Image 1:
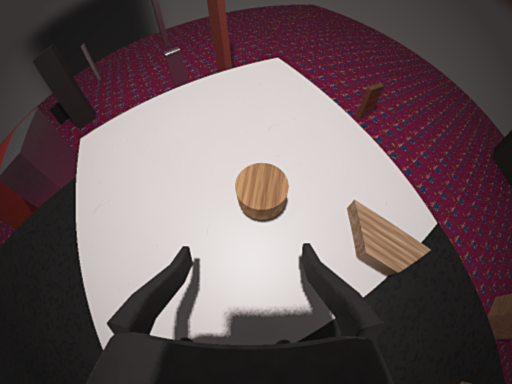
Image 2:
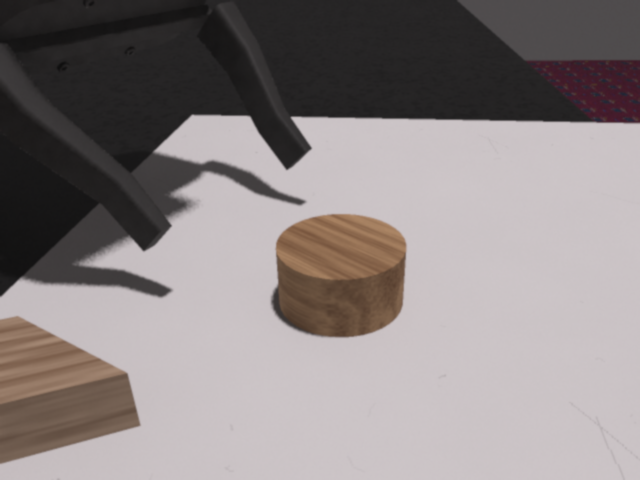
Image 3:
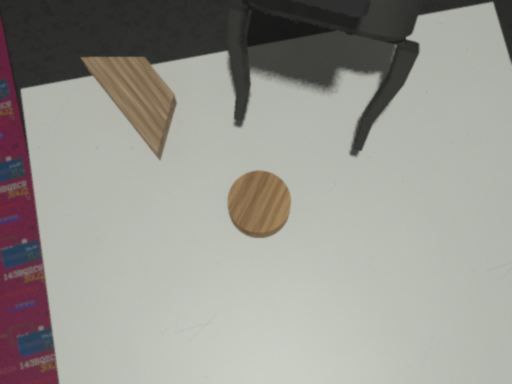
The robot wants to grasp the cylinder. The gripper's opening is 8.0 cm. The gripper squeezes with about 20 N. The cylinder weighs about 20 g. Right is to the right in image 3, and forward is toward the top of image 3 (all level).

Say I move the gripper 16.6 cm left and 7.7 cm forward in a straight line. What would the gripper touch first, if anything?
The trapezoidal wooden block
